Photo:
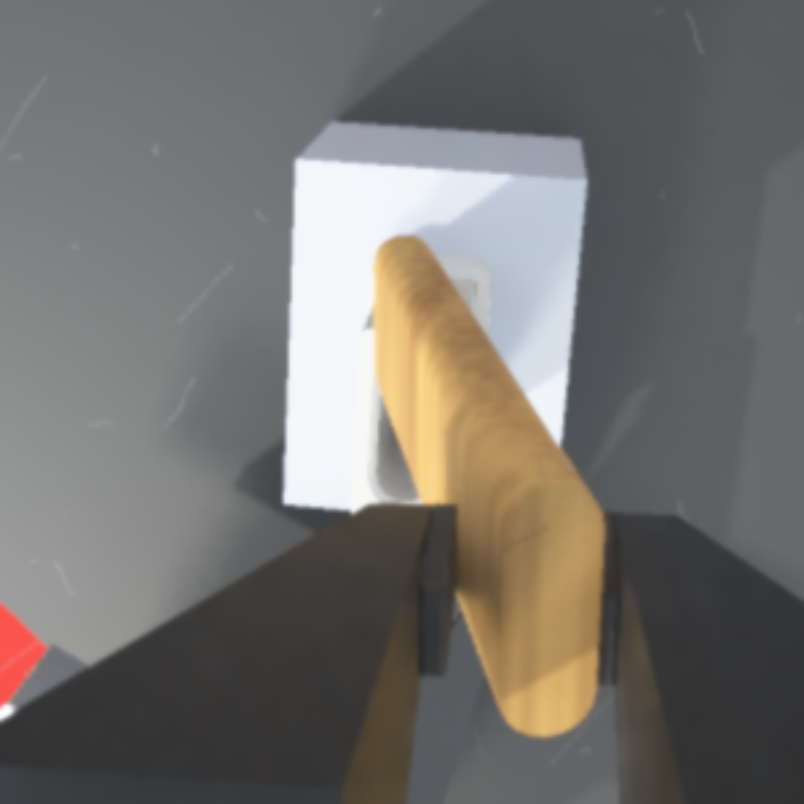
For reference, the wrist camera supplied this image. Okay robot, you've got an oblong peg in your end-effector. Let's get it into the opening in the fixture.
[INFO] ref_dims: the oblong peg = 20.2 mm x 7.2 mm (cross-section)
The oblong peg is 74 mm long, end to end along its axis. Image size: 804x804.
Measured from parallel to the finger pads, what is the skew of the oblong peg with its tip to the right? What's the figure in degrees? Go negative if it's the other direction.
-13

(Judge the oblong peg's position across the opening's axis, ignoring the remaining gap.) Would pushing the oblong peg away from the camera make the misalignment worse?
No

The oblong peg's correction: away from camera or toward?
Away from the camera.

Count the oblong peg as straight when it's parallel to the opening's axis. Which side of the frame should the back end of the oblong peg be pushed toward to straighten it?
Left

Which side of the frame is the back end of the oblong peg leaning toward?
Right

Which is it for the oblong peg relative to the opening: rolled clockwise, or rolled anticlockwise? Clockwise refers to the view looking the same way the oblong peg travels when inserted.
anticlockwise

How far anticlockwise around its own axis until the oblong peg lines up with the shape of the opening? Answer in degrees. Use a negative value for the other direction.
-3

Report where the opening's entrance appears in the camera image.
(407, 431)

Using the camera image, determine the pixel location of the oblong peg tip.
(403, 315)

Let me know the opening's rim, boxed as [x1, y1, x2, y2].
[375, 355, 440, 504]

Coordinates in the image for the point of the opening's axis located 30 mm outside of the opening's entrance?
(383, 527)

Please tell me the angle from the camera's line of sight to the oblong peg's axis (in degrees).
19 degrees

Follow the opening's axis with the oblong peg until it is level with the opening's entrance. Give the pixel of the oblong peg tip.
(409, 295)
